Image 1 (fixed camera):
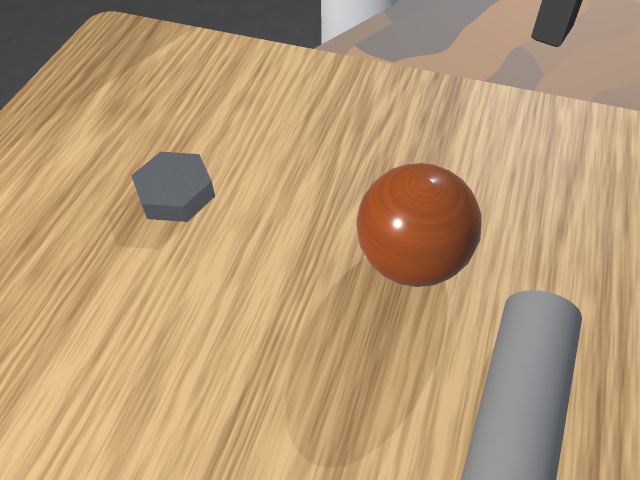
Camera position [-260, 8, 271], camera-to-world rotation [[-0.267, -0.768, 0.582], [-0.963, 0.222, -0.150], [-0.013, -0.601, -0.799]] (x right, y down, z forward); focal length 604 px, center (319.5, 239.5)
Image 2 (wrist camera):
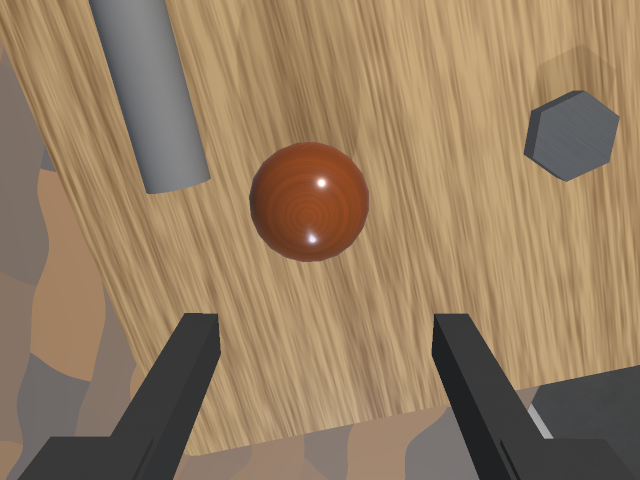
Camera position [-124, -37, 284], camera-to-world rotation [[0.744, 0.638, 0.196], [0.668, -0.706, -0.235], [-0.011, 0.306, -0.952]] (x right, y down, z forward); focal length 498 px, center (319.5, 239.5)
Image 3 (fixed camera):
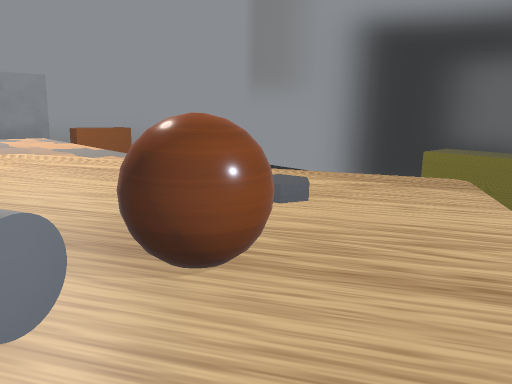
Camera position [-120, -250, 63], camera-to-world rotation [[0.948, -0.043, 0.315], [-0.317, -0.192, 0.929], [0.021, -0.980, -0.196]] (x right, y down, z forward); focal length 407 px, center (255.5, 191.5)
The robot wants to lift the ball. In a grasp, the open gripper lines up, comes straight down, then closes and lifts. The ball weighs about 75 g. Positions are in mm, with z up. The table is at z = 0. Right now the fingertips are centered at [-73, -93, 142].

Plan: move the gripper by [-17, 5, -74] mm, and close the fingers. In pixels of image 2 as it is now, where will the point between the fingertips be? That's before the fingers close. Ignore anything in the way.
[305, 223]

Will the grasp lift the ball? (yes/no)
no

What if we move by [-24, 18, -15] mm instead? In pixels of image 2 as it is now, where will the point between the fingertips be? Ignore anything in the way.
[309, 229]

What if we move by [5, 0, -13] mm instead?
[336, 321]

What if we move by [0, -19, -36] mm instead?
[293, 319]

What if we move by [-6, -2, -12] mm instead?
[307, 308]
